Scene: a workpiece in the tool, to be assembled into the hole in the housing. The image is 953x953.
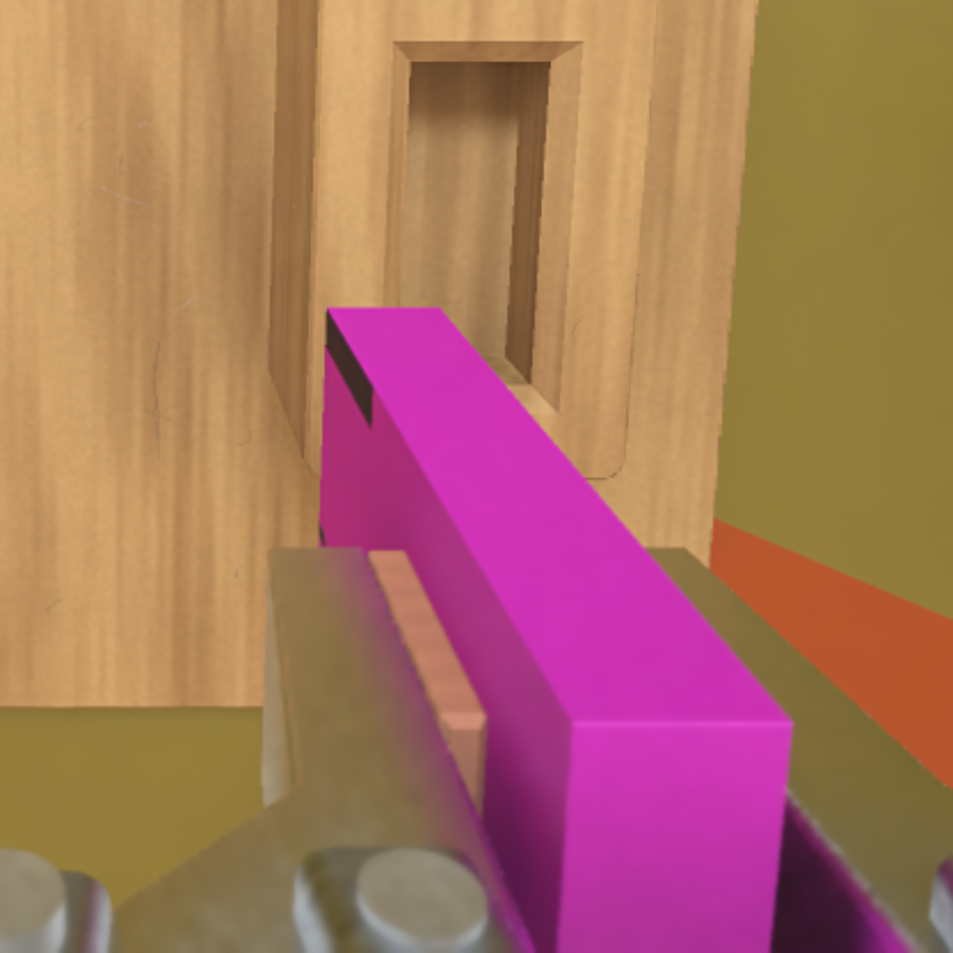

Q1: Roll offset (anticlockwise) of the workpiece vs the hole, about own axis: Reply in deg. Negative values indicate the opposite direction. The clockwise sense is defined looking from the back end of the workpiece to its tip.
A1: 0

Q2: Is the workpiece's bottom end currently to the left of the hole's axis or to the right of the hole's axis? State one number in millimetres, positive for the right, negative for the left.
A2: -11

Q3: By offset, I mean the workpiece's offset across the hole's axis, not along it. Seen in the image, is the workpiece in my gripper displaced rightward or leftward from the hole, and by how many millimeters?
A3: Leftward, 11 mm

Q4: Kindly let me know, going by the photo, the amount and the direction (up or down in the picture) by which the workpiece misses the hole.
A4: Down, 15 mm

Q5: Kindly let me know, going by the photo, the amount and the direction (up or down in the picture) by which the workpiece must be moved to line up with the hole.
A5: Up, 15 mm

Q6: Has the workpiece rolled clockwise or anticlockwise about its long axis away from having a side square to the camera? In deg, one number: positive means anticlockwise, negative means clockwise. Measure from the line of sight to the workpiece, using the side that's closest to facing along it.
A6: -28

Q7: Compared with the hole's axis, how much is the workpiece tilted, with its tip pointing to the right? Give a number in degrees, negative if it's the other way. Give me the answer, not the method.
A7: 0

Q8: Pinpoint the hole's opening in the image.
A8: [478, 232]

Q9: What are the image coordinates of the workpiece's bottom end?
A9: [375, 465]

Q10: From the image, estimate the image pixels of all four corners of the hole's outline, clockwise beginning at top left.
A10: [415, 64], [558, 64], [537, 393], [401, 393]

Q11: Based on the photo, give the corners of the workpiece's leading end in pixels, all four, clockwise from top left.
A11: [326, 306], [438, 306], [423, 616], [315, 616]

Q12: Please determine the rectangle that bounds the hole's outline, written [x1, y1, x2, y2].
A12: [401, 64, 558, 393]

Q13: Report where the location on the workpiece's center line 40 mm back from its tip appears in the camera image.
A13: [543, 787]

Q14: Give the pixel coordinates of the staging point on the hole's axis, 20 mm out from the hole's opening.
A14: [555, 300]

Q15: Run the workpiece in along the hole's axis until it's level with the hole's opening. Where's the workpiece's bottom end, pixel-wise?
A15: [341, 398]

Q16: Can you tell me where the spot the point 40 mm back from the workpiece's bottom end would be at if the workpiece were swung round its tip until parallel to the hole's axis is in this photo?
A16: [540, 786]
